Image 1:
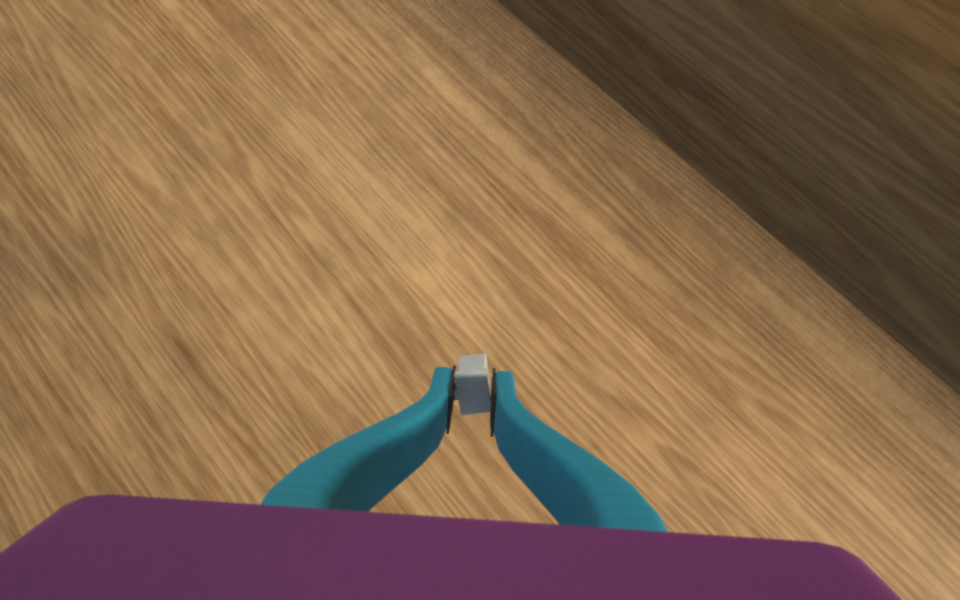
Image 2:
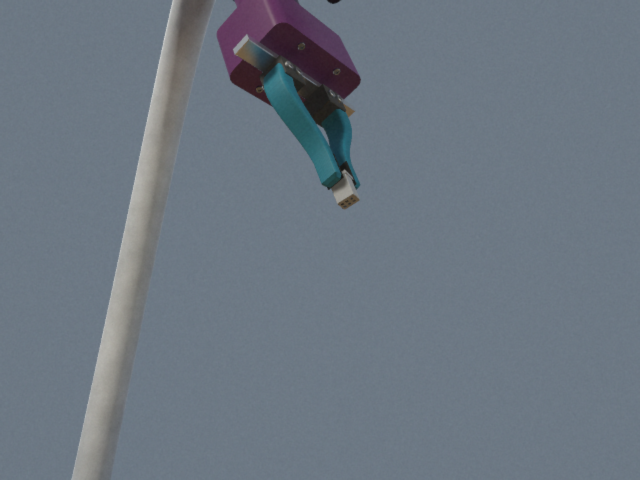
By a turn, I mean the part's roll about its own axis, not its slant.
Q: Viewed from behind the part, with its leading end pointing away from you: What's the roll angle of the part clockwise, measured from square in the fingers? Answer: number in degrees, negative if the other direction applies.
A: -11.6
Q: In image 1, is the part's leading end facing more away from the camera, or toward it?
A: Away
